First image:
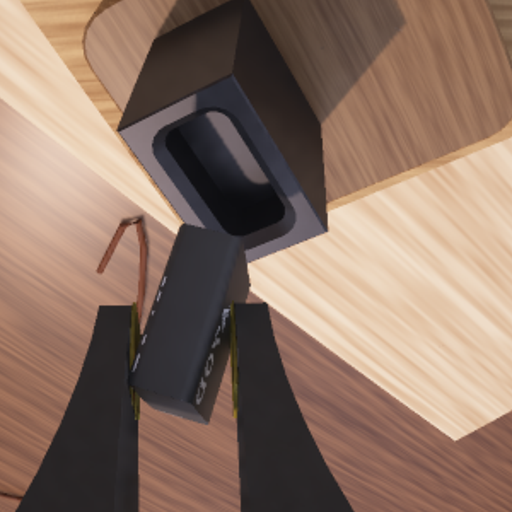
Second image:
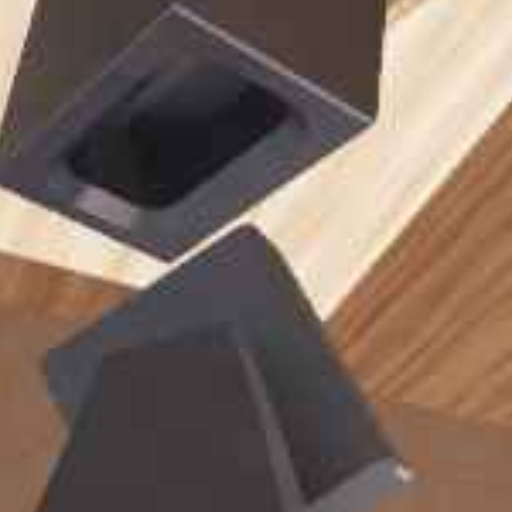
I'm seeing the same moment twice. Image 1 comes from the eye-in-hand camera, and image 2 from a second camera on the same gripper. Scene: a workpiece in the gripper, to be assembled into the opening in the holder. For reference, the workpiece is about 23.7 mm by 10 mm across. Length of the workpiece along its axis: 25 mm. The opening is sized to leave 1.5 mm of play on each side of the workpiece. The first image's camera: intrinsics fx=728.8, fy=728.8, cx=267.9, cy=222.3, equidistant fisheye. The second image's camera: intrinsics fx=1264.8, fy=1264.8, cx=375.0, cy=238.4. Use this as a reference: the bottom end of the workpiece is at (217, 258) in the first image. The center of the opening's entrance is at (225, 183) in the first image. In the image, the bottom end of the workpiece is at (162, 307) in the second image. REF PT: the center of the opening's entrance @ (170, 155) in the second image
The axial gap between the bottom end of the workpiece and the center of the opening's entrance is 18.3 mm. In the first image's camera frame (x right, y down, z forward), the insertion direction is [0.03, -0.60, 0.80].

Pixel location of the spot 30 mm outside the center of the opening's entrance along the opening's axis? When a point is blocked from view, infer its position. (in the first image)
(211, 297)
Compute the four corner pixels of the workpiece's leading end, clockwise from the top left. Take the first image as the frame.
(178, 221), (242, 237), (251, 288), (197, 274)
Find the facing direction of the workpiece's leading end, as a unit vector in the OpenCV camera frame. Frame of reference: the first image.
[0.27, -0.89, 0.38]
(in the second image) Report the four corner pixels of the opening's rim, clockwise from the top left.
(50, 182), (190, 62), (301, 125), (154, 232)
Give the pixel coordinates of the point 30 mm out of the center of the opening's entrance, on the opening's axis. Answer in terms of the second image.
(119, 425)
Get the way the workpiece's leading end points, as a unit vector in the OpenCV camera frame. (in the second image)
[-0.48, -0.76, 0.44]
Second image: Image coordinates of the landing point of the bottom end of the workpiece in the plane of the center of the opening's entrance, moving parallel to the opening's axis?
(190, 151)
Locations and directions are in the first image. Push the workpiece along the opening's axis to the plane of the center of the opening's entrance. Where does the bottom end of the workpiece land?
(226, 193)
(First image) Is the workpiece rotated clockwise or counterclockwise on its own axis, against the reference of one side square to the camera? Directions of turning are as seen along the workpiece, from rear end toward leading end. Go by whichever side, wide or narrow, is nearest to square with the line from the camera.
counterclockwise
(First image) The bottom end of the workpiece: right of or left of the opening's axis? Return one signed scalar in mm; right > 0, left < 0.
0
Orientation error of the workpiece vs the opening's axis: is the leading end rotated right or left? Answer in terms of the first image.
right
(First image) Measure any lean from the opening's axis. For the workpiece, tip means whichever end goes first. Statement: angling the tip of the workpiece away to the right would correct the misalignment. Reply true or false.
false
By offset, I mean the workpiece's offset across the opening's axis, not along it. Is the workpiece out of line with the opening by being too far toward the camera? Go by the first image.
No
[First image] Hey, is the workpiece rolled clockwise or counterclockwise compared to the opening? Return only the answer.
clockwise
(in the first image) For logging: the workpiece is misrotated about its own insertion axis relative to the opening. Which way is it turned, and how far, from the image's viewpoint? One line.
clockwise 31 degrees
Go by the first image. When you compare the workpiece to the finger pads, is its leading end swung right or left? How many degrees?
right, 19°
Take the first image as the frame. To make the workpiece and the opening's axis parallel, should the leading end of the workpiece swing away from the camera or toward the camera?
away
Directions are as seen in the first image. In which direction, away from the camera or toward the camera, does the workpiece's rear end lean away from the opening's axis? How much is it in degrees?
away, 31°
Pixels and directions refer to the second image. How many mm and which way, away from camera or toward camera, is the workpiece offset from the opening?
1 mm toward the camera.
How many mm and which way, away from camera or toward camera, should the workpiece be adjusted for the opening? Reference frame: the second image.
1 mm away from the camera.
